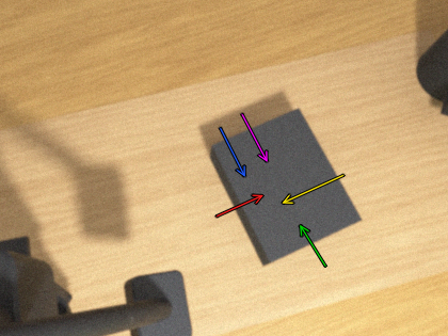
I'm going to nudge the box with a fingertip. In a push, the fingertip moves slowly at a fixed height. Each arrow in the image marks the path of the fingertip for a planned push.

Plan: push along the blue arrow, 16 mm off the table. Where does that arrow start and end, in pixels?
From (220, 128) to (244, 175)

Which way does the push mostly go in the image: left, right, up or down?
down

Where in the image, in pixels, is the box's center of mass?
(281, 186)

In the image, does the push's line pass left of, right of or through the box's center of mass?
Left of it

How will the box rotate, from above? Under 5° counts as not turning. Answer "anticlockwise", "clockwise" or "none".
anticlockwise
